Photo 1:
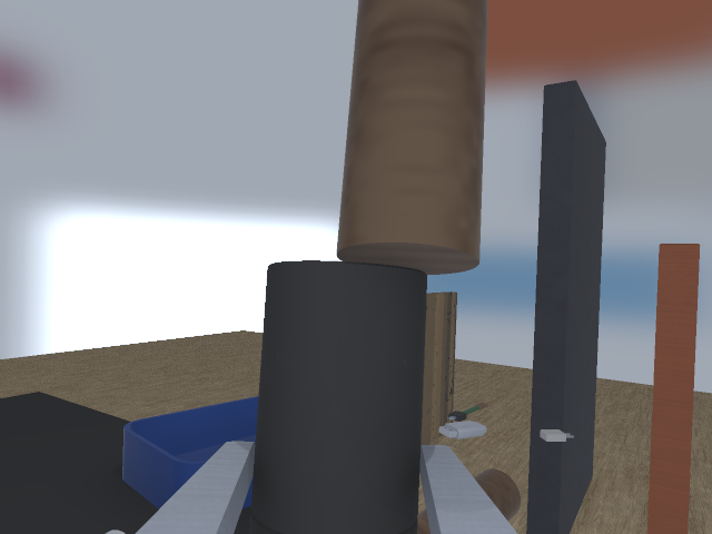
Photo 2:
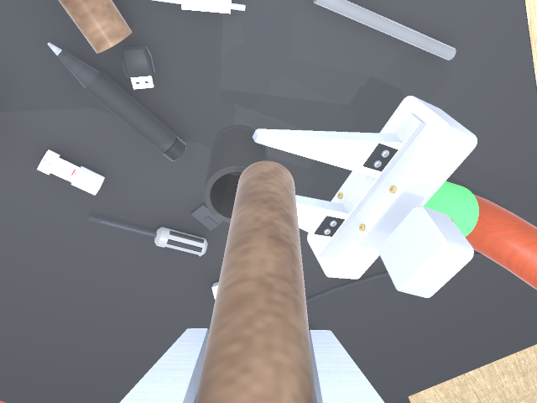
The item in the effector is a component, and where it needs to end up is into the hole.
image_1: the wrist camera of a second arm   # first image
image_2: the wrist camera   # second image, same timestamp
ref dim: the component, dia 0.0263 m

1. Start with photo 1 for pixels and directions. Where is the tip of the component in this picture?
[406, 260]

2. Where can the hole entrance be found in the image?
[347, 270]

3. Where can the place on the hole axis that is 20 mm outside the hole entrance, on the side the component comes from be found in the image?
[352, 174]

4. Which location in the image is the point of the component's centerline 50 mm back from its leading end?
[421, 22]

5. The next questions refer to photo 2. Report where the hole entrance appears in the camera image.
[238, 196]

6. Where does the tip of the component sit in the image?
[266, 186]

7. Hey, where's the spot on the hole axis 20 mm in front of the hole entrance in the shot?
[237, 221]

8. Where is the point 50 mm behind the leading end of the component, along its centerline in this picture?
[263, 251]

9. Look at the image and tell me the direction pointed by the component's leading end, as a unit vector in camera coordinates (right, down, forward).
[0.02, -0.50, 0.87]

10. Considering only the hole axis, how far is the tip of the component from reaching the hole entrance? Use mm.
1.5 mm

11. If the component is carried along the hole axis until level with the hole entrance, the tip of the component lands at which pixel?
[266, 185]

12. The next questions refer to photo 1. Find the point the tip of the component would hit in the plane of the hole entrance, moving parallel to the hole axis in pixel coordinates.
[406, 268]

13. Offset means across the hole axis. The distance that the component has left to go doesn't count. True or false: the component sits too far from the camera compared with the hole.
False

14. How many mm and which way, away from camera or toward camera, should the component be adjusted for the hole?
9.1 mm away from the camera.

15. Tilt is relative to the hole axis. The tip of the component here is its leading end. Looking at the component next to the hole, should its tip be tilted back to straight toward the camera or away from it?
Its tip should be tilted back away from the camera.

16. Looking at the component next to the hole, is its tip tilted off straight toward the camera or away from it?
Its tip is tilted off toward the camera.

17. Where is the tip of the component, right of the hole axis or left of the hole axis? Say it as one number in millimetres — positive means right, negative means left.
+11.4

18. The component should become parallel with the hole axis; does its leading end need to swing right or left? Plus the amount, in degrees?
right, 1°

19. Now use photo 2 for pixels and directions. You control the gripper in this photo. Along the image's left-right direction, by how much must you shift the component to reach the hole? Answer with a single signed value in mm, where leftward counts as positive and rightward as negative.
+13.4 mm

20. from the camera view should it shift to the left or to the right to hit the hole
to the left
